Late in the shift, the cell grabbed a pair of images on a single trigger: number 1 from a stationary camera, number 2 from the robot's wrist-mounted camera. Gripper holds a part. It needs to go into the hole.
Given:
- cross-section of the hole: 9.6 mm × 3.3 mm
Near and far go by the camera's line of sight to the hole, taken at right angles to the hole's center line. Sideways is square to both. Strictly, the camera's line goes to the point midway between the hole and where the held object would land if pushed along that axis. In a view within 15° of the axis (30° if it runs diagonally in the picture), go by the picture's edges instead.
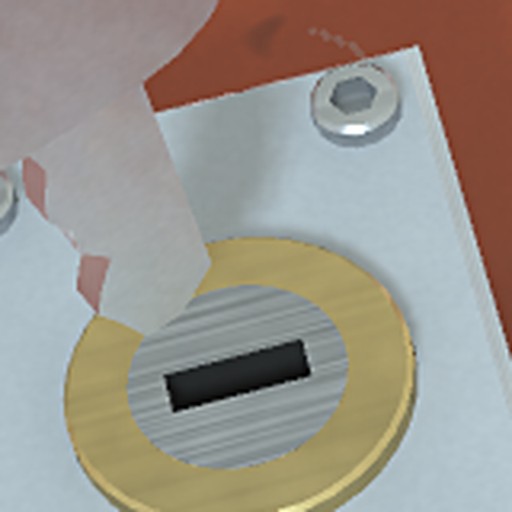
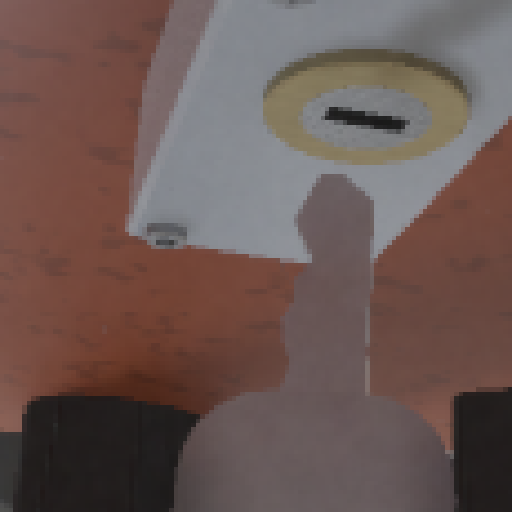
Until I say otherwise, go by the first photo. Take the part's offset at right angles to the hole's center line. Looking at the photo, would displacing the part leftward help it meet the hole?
No
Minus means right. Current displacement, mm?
3.9 mm
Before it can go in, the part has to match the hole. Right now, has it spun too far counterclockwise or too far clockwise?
counterclockwise
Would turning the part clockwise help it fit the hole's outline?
Yes.
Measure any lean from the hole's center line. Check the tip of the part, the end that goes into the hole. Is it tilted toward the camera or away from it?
Away from it
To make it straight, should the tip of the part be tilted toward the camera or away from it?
The tip should be tilted 2° toward the camera.
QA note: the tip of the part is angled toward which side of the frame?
Right
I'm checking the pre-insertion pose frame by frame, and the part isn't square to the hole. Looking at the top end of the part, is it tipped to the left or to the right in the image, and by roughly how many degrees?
To the left, about 2°
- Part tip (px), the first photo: (153, 312)
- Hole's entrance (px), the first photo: (237, 375)
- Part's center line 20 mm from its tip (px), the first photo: (82, 141)
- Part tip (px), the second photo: (333, 179)
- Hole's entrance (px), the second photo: (366, 119)
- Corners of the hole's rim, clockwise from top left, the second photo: (330, 105), (410, 119), (400, 132), (321, 118)
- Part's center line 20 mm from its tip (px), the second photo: (322, 356)
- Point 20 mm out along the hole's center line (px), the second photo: (365, 283)
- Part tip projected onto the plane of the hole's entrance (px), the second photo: (334, 111)
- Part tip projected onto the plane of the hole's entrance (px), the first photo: (179, 384)
